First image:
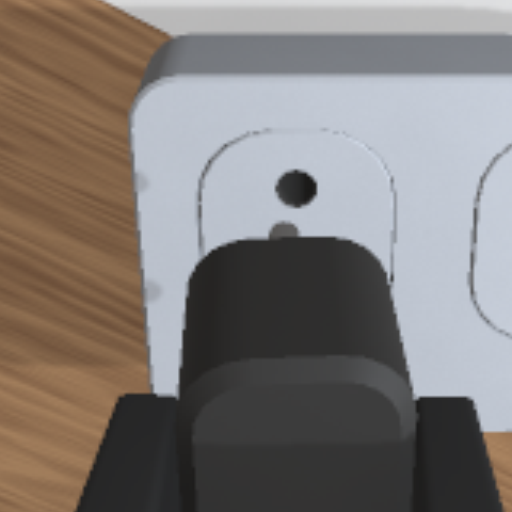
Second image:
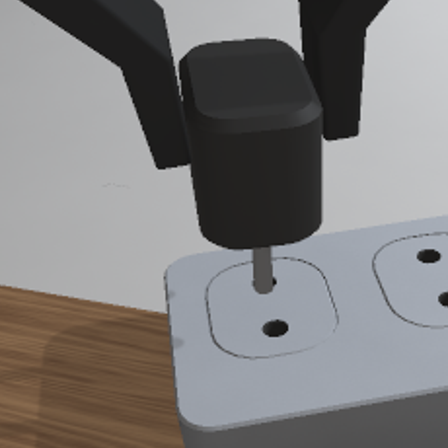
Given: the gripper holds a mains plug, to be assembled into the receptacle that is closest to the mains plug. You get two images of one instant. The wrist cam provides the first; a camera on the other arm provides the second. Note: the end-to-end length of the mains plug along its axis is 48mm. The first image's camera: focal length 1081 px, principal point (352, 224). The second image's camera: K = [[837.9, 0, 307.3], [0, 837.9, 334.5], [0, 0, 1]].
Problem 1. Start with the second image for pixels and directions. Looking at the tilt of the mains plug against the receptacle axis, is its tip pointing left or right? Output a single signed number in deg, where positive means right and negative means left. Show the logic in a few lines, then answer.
Tip at (258, 265)
30 mm back along its center line: (251, 154)
If it were straight, that would be at (244, 153)
The difference has a component of 6.7 px right
At about 4.64 px/mm, that's 6.7 / 4.64 = 1.4 mm
Its tail end leans asin(1.4 / 30) = 3° that way, so its tip points left
Answer: -3
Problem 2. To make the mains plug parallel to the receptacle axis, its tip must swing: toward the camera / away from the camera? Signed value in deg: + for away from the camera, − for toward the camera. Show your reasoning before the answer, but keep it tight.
Tip at (258, 265)
30 mm back along its center line: (251, 154)
If it were straight, that would be at (244, 153)
The difference has a component of 1.5 px toward the camera
At about 2.24 px/mm, that's 1.5 / 2.24 = 0.7 mm
Its tail end leans asin(0.7 / 30) = 1° that way, so its tip points away from the camera
Answer: -1
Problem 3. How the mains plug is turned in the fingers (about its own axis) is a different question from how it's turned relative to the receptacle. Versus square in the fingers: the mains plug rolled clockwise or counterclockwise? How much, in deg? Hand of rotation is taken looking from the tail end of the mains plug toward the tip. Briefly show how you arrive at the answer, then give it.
Across its tip, its midline runs from (249, 266) to (266, 264)
Square in the fingers, that would run from (249, 266) to (266, 264)
So it's rolled about 0°
Answer: 0°
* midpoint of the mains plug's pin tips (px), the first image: (284, 288)
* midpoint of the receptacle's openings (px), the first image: (296, 242)
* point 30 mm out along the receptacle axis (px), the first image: (295, 345)
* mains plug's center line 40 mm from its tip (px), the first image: (295, 466)
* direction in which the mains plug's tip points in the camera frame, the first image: [-0.09, -0.47, 0.88]
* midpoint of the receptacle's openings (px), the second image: (269, 304)
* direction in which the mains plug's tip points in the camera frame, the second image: [0.01, 0.75, 0.67]
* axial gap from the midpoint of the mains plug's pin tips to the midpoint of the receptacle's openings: 13.0 mm
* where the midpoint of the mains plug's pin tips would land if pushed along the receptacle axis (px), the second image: (263, 307)
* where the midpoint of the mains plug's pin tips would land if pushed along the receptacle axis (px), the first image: (286, 247)
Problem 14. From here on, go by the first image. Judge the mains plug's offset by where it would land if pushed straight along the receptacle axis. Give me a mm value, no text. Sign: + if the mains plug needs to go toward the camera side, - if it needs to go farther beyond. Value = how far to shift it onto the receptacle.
1.0
